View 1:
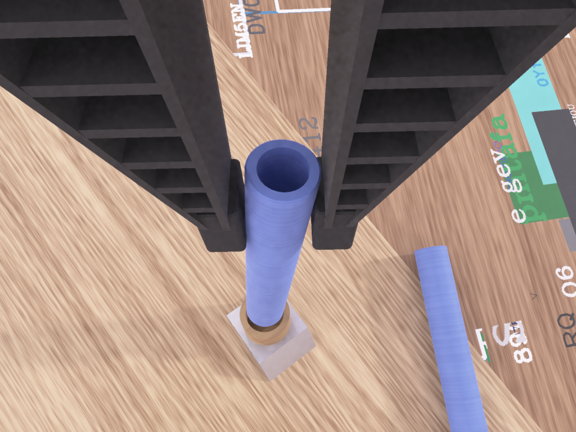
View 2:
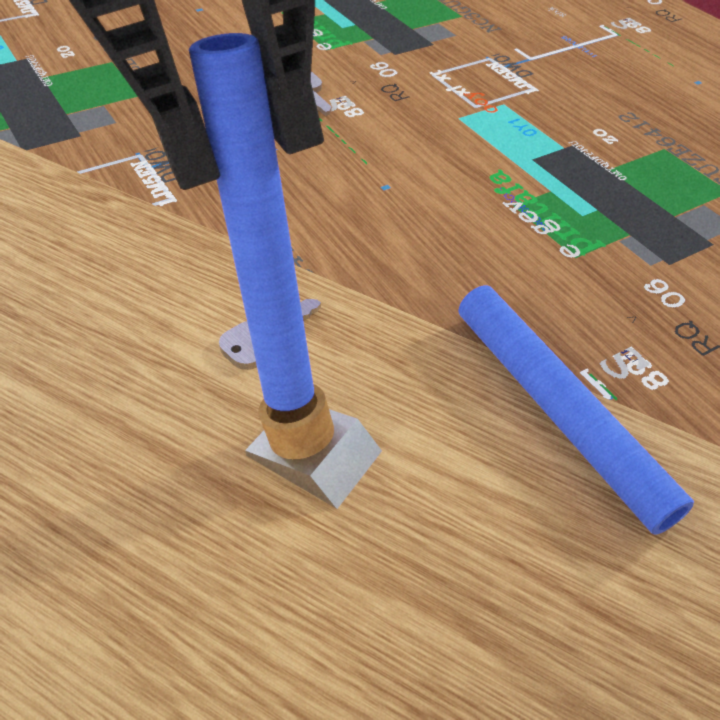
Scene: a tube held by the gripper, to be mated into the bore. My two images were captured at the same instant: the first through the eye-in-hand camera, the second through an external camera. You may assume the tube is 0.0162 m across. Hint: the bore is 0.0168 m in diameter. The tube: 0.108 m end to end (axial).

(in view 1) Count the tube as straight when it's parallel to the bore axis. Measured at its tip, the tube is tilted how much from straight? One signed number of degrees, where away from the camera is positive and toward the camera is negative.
+3°
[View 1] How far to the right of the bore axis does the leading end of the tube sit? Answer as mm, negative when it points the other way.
0.6
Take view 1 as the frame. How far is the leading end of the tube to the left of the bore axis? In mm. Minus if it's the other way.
-0.6
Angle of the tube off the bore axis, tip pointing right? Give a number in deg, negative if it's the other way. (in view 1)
-5
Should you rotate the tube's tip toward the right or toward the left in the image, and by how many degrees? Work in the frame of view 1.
Toward the right, 5°
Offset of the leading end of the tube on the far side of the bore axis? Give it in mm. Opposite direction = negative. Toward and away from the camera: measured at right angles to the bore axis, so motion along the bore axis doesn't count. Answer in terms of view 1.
1.0
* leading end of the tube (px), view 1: [265, 307]
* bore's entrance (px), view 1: [264, 313]
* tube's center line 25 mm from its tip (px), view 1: [267, 290]
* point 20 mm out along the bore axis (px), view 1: [261, 298]
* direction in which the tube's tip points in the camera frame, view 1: [-0.08, 0.46, 0.88]
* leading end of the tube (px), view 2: [288, 393]
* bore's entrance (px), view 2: [291, 404]
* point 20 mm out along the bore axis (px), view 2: [276, 357]
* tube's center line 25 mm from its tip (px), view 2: [277, 330]
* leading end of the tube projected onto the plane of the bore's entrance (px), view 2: [291, 402]
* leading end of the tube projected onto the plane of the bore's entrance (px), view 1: [265, 310]
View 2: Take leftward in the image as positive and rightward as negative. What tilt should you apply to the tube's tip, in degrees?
-6°
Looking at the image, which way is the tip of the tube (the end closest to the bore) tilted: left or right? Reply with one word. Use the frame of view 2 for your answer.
left
